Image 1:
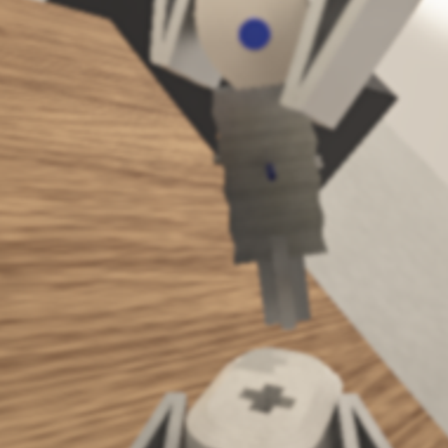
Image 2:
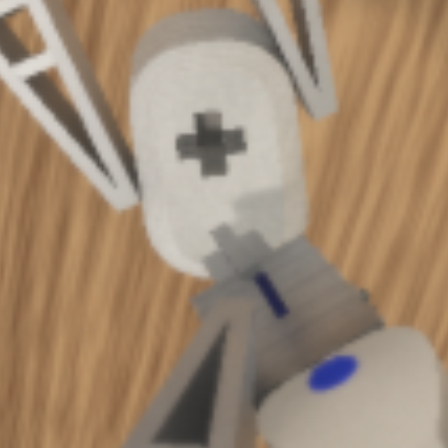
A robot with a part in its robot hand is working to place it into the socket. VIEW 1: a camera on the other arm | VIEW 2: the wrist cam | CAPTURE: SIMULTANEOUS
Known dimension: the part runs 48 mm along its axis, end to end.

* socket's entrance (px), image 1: (267, 398)
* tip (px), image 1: (287, 319)
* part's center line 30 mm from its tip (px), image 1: (260, 91)
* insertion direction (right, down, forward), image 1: [-0.07, 0.99, 0.13]
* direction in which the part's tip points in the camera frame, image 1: [0.12, 0.98, 0.14]
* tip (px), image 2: (231, 251)
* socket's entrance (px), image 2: (211, 144)
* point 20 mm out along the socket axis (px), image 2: (223, 222)
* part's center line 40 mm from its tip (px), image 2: (370, 428)
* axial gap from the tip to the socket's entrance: 7 mm
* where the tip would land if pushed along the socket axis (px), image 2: (227, 222)
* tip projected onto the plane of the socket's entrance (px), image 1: (283, 366)
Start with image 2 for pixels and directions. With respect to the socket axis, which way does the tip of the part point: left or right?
left
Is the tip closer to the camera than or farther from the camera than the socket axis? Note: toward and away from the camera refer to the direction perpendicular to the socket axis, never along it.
farther
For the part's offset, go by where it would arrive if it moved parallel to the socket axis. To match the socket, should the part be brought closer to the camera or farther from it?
Closer
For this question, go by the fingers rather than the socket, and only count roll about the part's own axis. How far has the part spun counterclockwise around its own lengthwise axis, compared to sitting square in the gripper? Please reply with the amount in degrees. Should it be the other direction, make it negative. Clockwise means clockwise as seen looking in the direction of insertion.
29
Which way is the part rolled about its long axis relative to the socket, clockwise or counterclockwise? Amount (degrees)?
counterclockwise, 21°
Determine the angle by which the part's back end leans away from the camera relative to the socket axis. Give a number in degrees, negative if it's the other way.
-4
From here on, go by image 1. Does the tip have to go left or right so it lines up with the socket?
left
